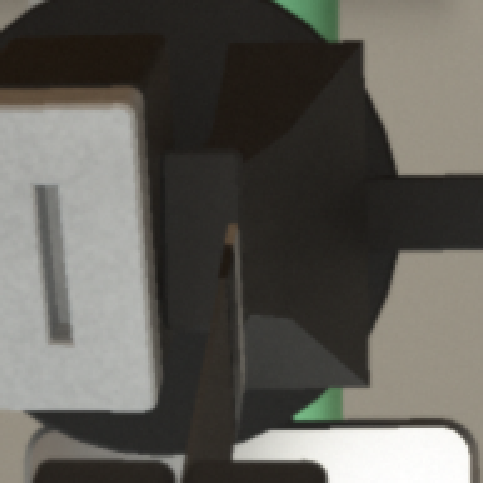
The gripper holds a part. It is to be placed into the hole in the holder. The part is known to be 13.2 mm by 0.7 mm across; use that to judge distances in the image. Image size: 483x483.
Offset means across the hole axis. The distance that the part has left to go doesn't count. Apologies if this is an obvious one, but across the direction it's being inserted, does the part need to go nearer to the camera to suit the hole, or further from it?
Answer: further
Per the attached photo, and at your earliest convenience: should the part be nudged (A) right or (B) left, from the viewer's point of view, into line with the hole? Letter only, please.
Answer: B
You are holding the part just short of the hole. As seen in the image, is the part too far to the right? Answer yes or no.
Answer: Yes
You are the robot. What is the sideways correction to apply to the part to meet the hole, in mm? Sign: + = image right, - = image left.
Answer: -15 mm
